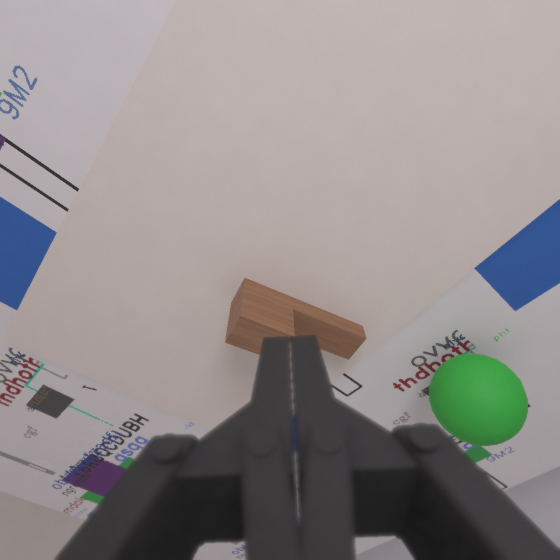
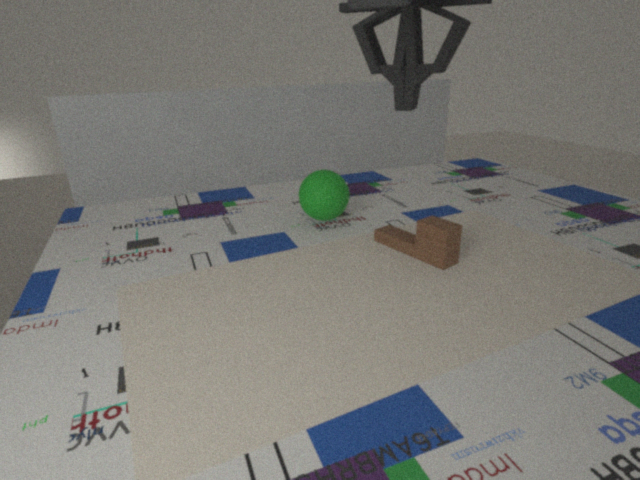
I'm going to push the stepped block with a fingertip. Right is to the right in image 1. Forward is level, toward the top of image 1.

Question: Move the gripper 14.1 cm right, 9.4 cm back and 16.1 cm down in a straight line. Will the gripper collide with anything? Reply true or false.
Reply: false
